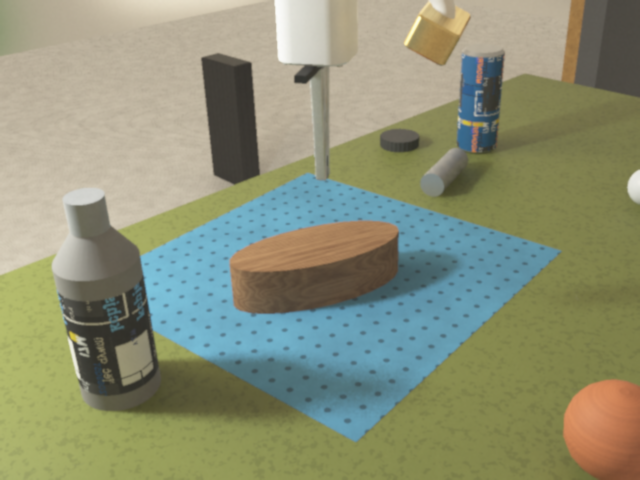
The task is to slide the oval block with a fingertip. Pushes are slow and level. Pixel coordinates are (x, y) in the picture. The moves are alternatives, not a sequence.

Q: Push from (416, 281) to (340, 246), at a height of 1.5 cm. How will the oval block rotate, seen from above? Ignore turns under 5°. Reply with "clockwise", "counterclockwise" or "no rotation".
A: counterclockwise

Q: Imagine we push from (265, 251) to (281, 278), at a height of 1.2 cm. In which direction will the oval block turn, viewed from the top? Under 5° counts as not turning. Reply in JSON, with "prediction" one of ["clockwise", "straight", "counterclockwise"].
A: {"prediction": "counterclockwise"}

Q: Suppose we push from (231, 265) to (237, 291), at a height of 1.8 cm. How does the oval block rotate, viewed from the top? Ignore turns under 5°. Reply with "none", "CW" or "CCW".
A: CCW

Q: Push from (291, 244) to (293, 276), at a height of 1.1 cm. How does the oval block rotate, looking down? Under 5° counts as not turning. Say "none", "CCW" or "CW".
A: CCW

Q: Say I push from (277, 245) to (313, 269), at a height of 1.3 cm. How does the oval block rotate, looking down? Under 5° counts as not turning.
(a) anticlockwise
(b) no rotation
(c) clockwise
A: b

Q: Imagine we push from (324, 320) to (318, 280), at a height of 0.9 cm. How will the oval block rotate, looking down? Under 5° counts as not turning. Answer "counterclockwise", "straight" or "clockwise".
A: straight

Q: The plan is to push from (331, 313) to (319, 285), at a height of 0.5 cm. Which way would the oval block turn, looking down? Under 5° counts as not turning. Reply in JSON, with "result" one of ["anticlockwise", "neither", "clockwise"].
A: {"result": "neither"}

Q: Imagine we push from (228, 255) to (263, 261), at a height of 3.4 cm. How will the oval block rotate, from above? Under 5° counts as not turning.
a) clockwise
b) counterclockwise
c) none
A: b
